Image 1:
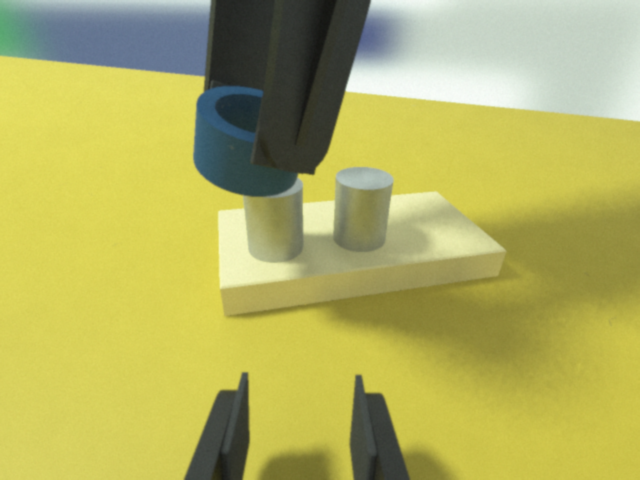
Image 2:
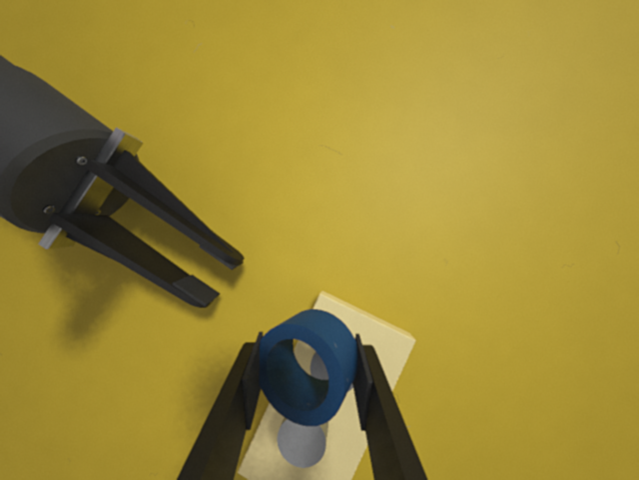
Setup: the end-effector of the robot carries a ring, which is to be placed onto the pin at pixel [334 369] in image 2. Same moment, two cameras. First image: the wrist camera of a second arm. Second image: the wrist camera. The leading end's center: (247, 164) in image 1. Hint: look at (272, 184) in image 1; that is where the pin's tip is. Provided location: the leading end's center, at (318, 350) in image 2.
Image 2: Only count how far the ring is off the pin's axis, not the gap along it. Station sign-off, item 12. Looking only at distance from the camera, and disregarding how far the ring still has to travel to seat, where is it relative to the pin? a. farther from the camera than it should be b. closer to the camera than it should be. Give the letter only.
b
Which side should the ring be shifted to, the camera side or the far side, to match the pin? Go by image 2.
The far side, 12.9 mm.
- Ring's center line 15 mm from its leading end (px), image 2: (302, 367)
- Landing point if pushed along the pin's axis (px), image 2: (321, 339)
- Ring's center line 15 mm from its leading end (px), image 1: (253, 128)
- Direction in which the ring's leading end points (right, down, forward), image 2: [0.41, -0.04, 0.91]
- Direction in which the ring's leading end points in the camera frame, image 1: [-0.28, 0.70, 0.66]
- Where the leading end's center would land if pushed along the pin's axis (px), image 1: (250, 198)
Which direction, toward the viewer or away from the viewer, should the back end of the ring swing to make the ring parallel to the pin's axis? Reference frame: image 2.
Toward
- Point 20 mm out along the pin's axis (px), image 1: (270, 137)
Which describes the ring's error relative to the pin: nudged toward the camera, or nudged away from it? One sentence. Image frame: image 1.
It's nudged toward the camera.
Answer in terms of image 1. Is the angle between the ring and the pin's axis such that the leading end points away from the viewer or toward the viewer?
Away
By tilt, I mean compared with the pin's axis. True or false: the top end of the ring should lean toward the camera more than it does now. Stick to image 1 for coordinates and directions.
False
